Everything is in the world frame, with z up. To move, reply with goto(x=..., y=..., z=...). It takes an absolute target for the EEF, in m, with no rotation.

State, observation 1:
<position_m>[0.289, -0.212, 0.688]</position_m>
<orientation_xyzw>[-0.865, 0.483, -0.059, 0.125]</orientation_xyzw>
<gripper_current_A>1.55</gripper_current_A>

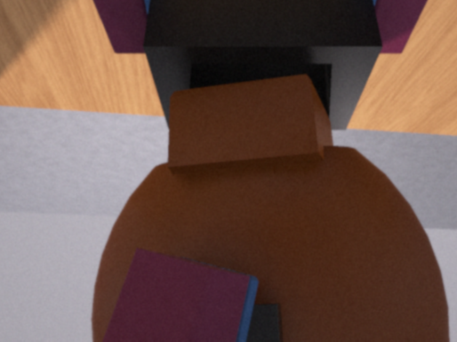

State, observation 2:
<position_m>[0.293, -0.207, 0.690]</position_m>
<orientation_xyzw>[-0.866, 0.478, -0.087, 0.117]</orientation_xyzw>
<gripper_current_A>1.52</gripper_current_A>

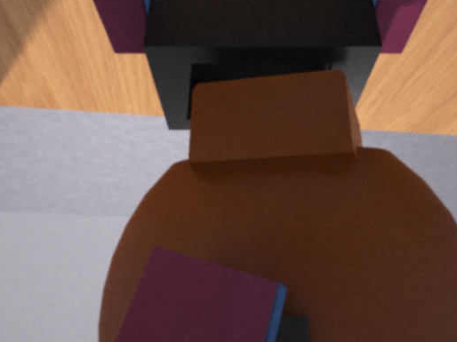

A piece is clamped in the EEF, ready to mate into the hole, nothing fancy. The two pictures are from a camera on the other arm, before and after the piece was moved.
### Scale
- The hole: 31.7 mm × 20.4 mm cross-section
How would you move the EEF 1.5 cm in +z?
goto(x=0.293, y=-0.207, z=0.705)
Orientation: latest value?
[-0.866, 0.478, -0.087, 0.117]
